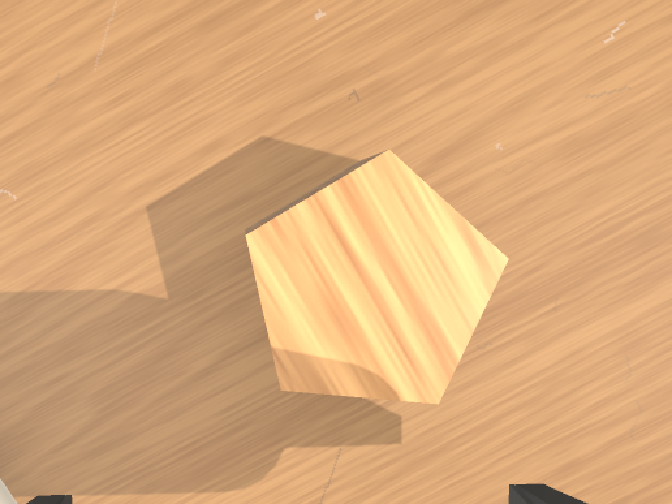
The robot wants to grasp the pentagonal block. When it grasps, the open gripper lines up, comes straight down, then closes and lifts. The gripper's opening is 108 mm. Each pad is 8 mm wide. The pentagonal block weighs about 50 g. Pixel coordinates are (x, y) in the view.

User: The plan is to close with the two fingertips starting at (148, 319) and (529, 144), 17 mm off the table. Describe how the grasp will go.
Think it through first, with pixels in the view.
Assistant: Way in: clear.
The fingers overlap it by 16 mm from their tips.
Width at the pads: 48 mm
Once gripped, the pads press on it about 20° from head-on.
Weight: about 50 g
Center of mass: (358, 280), 14 mm horizontally from the middle of where it's gripped
The pads can hold that.
Answer: It's held firmly, and lifts cleanly.
